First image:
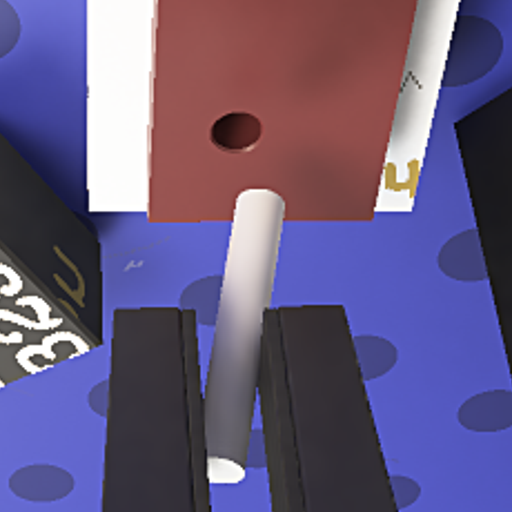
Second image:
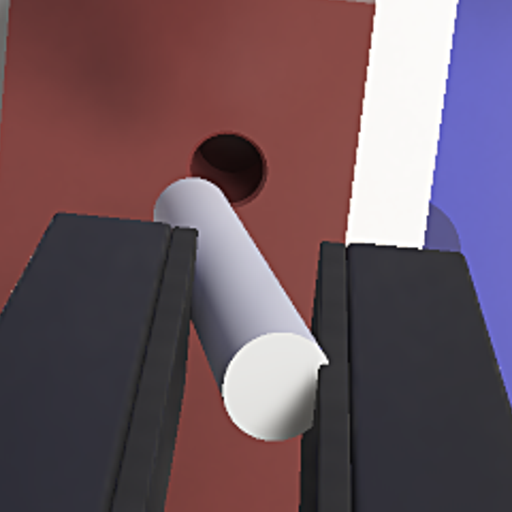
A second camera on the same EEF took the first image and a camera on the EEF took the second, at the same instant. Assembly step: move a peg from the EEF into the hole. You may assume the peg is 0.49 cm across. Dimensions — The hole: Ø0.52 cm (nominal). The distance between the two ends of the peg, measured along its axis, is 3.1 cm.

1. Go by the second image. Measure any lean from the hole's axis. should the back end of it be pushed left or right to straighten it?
left
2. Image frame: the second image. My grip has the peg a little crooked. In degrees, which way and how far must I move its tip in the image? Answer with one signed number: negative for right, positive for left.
-10°
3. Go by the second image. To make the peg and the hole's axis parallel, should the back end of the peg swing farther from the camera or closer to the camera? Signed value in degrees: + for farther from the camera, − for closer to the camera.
9
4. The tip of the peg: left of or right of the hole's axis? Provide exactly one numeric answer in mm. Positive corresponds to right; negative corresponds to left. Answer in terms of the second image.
-1.8
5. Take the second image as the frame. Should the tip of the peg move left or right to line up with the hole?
right
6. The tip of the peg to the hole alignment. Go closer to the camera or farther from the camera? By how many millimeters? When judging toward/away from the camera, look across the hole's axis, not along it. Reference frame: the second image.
0.2 mm farther
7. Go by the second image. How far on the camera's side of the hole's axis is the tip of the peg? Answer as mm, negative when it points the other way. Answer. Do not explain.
0.2
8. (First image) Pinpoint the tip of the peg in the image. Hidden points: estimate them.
(260, 203)
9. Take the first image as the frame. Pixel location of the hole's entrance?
(237, 132)
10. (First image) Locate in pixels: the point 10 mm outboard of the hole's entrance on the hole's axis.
(243, 199)
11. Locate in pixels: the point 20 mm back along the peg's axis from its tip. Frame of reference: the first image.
(234, 370)
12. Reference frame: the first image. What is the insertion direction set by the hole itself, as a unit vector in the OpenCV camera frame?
[-0.02, -0.78, 0.63]
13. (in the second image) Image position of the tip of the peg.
(191, 215)
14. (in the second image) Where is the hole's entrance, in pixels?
(226, 170)
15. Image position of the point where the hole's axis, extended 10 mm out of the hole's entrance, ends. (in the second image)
(217, 222)
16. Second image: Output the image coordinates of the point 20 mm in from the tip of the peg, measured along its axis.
(239, 310)
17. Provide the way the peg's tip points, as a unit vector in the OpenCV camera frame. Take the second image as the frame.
[-0.18, -0.09, 0.98]
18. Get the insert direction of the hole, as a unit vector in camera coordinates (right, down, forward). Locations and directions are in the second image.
[0.02, -0.21, 0.98]
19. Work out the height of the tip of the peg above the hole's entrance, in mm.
10.2
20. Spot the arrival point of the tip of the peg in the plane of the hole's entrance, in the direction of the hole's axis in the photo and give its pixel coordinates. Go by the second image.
(202, 162)
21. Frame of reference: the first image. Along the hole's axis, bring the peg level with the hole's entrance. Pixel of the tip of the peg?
(253, 135)
